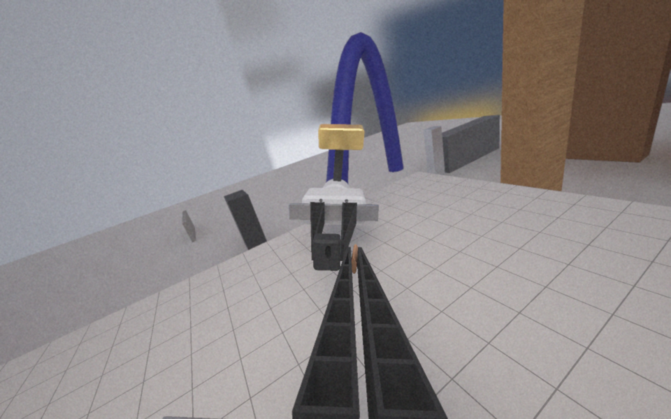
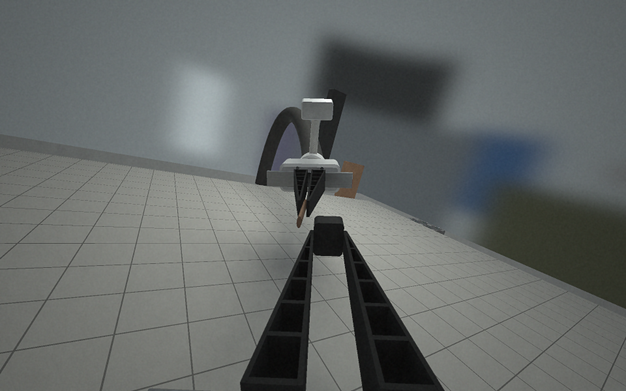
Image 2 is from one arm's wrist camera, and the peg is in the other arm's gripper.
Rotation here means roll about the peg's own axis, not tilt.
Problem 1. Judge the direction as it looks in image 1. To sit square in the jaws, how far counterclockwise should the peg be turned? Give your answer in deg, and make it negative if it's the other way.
-6.1
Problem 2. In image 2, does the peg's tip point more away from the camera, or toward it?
Toward
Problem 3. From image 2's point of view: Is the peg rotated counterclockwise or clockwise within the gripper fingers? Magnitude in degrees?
6.1° clockwise
